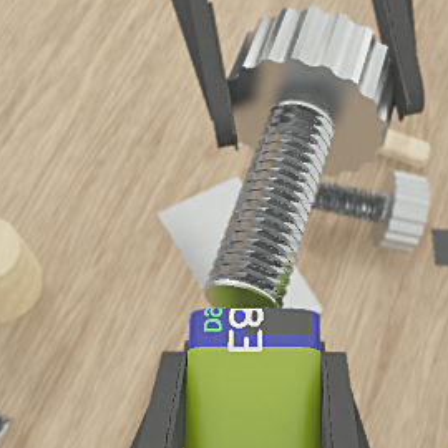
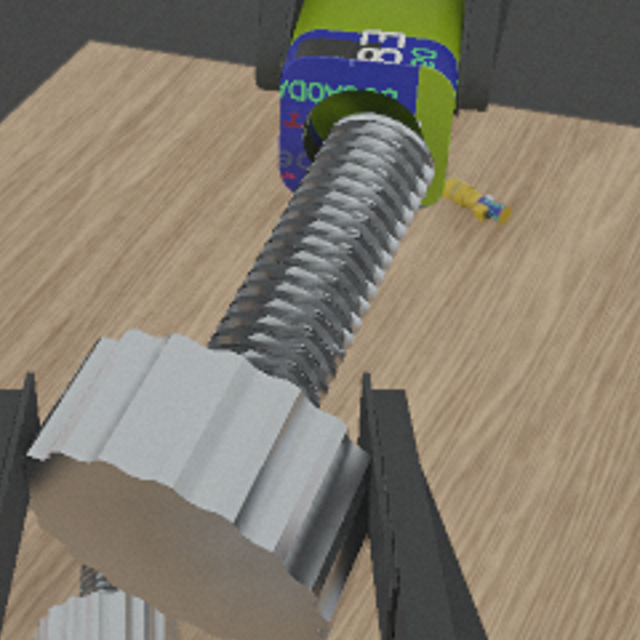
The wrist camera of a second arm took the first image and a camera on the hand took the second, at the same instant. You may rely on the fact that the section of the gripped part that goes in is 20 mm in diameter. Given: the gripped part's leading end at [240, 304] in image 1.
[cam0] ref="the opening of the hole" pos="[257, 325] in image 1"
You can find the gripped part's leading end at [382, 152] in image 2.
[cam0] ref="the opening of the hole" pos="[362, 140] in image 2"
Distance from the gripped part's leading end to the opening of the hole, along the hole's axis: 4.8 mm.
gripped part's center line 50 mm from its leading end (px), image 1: [293, 148]
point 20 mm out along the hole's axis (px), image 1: [258, 247]
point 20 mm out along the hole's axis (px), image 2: [347, 211]
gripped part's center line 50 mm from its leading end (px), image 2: [258, 384]
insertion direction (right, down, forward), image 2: [0.18, -0.63, 0.75]
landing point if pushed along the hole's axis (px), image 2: [385, 136]
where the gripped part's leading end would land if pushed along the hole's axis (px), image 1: [240, 324]

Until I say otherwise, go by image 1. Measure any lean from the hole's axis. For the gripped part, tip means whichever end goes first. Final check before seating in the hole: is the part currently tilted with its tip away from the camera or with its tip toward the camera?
It is tilted with its tip 11° toward the camera.

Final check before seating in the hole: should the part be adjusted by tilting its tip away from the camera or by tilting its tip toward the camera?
It should be adjusted by tilting its tip 11° away from the camera.

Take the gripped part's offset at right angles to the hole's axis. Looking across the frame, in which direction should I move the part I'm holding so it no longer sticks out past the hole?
To the right.

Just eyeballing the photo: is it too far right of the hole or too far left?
It's too far left.

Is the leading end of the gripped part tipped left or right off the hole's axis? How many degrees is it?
left, 15°

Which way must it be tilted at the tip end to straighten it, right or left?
right

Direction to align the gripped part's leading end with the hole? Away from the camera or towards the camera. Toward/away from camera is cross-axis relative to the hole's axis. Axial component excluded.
away

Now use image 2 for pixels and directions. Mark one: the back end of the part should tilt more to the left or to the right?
right

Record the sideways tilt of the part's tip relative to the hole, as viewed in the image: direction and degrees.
Right, 14°

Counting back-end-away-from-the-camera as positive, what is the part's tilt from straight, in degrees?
13 degrees
